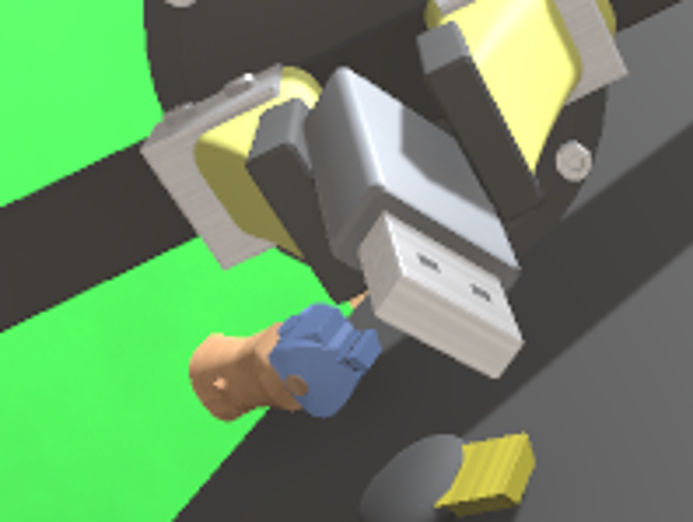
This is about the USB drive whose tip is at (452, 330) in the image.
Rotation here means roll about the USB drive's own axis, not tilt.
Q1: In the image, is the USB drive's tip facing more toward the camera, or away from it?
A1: Toward

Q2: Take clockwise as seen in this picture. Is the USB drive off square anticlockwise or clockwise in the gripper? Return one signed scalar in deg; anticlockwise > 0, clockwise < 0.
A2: 29

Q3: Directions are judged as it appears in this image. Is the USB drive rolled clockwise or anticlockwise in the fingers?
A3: Anticlockwise
